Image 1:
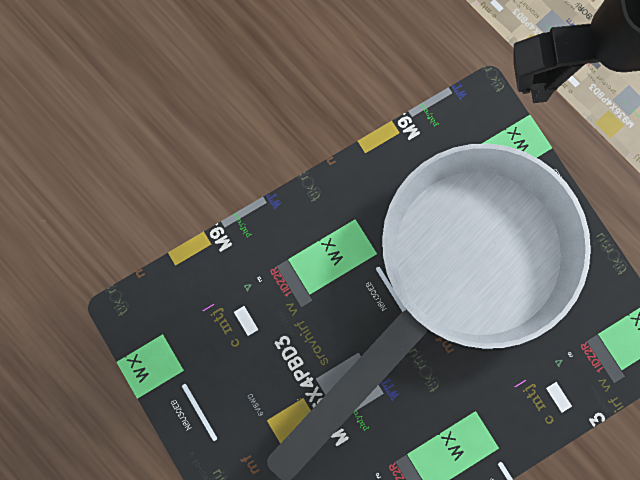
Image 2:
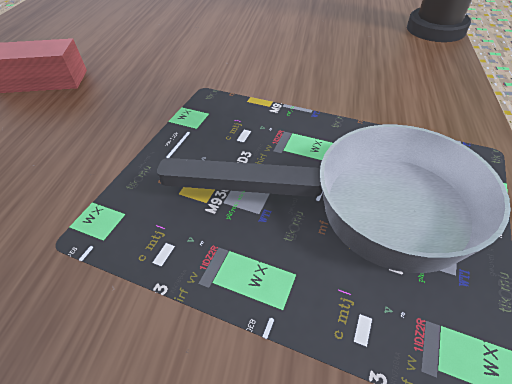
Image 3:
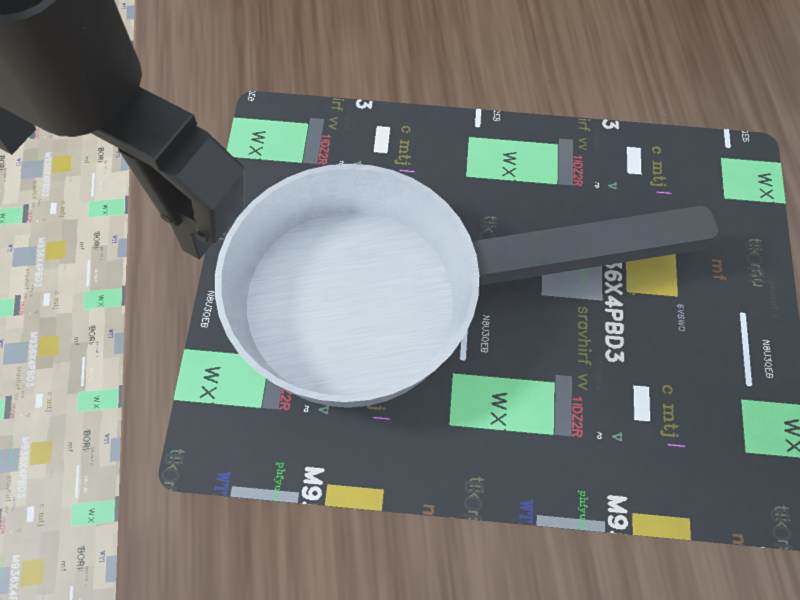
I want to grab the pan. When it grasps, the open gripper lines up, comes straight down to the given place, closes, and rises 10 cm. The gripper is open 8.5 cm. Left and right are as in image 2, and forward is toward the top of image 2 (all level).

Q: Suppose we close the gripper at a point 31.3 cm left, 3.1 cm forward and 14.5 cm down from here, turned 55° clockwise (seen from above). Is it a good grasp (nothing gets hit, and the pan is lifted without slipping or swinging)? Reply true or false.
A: false
